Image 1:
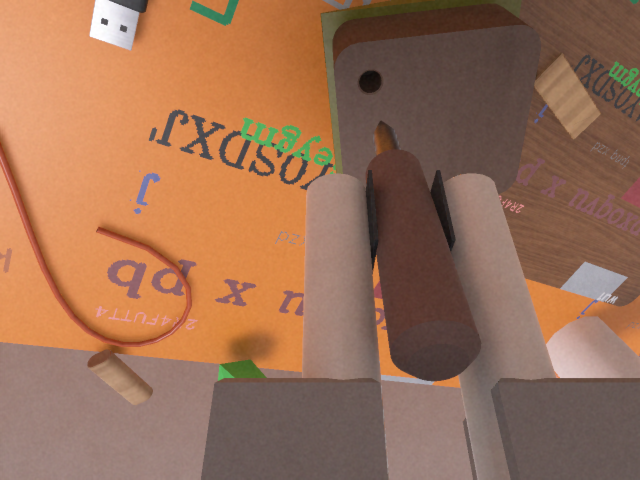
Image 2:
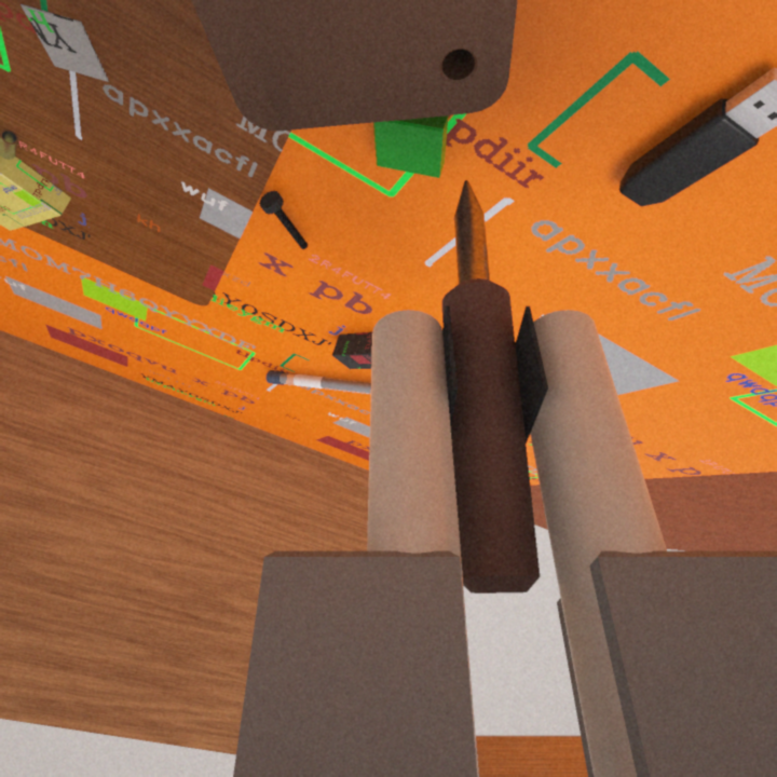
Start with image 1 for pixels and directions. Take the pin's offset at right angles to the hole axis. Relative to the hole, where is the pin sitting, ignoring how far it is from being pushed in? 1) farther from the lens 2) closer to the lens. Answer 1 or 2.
2
